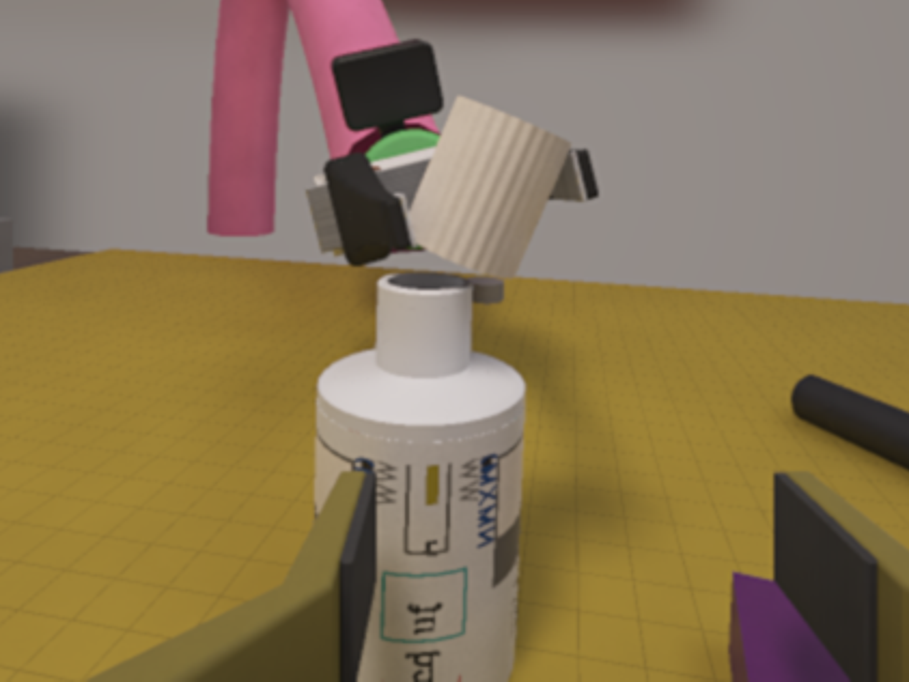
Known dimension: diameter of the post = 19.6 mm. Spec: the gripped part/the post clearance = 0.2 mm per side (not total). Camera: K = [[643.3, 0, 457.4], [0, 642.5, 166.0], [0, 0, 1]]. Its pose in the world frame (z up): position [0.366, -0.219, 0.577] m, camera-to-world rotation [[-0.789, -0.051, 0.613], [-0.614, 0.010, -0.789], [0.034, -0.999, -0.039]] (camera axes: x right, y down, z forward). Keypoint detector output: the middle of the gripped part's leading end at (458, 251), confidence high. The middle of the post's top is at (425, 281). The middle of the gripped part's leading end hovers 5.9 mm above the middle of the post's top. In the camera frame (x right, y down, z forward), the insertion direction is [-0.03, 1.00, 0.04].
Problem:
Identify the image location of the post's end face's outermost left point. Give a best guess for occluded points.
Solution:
(378, 279)

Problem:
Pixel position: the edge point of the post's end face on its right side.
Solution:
(472, 282)

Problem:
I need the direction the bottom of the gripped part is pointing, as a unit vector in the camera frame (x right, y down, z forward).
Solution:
[-0.39, 0.92, 0.07]

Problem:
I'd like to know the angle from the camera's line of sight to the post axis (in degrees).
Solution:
78°

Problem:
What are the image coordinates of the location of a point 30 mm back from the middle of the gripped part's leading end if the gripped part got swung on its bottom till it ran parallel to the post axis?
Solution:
(463, 110)

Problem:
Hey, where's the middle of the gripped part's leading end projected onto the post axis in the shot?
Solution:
(426, 253)

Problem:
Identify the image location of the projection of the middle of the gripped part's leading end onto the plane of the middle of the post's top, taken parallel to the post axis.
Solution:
(458, 278)

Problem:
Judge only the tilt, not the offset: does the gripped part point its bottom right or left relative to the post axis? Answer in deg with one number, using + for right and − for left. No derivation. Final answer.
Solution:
-21

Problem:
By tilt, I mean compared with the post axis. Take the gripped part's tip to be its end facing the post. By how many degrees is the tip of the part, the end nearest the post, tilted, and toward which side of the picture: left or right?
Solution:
21° to the left

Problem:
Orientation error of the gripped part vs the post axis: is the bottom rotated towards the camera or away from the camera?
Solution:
Away

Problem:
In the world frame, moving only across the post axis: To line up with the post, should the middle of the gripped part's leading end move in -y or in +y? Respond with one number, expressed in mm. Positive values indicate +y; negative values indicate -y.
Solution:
7.3

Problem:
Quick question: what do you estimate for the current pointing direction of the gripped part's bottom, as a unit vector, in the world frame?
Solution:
[0.30, 0.19, -0.93]

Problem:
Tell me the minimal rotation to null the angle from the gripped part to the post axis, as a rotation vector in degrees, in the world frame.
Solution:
[-11, 17, 0]
